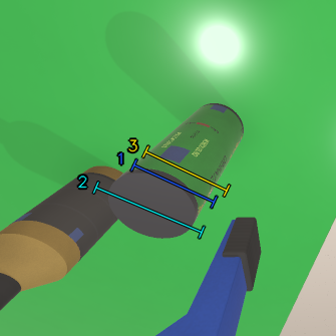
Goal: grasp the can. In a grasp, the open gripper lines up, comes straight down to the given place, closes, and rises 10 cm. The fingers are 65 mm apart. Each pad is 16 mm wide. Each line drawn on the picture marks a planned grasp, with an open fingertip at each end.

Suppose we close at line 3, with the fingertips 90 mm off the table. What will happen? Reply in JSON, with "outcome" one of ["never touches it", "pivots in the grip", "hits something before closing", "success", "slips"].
{"outcome": "success"}
